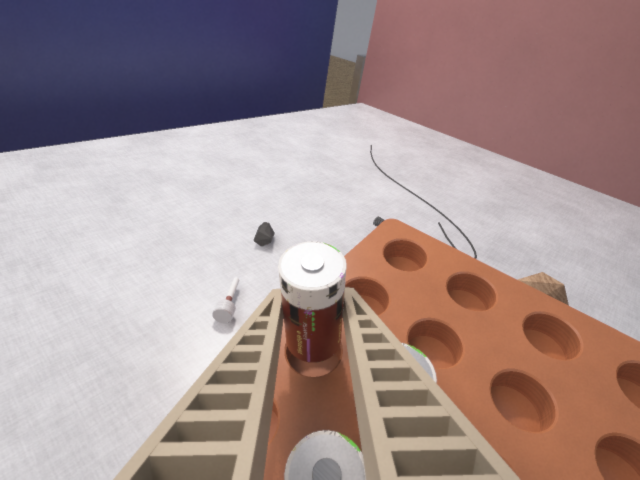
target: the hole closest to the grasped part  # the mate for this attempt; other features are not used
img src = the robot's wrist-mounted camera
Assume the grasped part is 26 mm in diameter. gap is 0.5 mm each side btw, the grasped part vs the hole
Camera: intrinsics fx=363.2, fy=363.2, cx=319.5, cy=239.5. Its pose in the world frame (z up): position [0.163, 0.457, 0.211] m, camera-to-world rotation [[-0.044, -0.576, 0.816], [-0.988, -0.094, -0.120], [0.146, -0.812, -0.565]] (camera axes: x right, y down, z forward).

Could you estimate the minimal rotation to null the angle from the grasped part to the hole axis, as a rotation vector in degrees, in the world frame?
[1, -2, 0]
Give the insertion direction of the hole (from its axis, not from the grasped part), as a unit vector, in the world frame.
[0.15, -0.14, -0.98]
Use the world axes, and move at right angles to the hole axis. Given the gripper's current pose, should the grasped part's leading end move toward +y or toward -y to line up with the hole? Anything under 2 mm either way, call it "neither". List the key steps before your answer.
Move to the right ≈ 0.0 mm, along [-0.03, -0.99, 0.13]
Move further from the camera ≈ -0.1 mm, along [0.99, -0.01, 0.15]
y: 0.0 × -0.99 + -0.1 × -0.01 = 0.0 mm
=> neither
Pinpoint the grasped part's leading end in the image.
[313, 337]
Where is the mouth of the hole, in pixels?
[313, 349]
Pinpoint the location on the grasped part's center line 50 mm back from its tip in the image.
[312, 263]
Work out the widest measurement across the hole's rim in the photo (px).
55 px
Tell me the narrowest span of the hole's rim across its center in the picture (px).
50 px
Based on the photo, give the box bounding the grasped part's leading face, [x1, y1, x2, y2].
[286, 315, 341, 363]
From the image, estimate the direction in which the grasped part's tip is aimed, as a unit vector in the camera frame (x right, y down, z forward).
[0.00, 0.74, 0.67]
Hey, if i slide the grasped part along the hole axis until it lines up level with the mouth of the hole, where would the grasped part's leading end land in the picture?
[313, 349]
